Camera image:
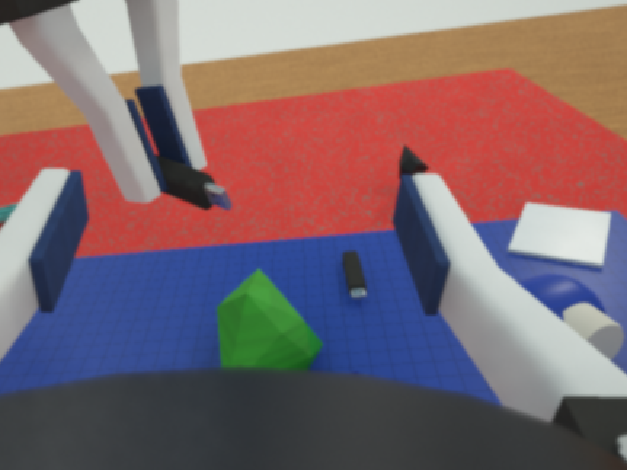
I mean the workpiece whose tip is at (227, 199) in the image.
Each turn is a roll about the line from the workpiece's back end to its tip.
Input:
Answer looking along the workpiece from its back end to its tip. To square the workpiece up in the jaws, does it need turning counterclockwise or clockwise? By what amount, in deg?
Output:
counterclockwise, 17.1°
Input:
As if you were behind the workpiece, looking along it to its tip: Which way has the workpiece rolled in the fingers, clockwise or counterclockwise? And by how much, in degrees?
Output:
clockwise, 17.1°
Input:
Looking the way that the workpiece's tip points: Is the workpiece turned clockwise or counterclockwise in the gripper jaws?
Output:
clockwise
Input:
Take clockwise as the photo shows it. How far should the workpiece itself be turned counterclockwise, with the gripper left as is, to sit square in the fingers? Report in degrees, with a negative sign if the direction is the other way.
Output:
-17.1
